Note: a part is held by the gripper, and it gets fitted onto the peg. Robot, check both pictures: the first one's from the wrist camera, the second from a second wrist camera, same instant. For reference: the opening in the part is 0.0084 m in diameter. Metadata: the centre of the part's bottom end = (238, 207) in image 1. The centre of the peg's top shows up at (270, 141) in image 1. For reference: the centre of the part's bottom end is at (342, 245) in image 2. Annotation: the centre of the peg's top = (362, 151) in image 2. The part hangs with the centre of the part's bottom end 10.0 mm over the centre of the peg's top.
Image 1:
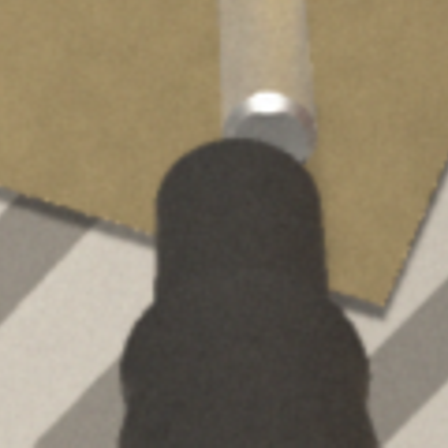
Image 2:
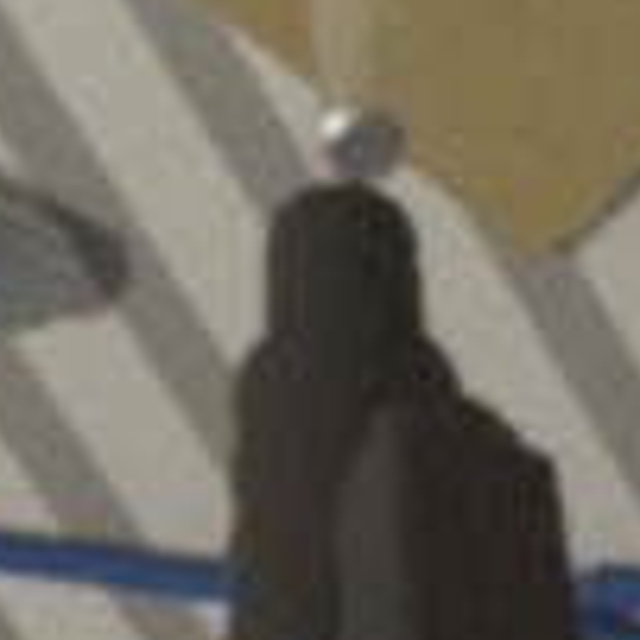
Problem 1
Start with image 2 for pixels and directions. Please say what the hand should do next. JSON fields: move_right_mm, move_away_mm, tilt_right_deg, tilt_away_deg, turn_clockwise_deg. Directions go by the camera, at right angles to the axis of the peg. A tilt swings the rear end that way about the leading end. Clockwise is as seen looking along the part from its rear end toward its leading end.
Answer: {"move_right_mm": 2.0, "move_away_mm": -2.2, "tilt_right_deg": 0, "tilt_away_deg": 0, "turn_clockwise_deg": 0}
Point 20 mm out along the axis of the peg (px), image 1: (279, 302)
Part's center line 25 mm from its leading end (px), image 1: (246, 435)
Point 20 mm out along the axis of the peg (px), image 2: (369, 299)
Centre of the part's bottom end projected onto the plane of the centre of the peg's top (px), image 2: (339, 174)
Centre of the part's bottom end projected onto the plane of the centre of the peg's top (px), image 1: (235, 131)
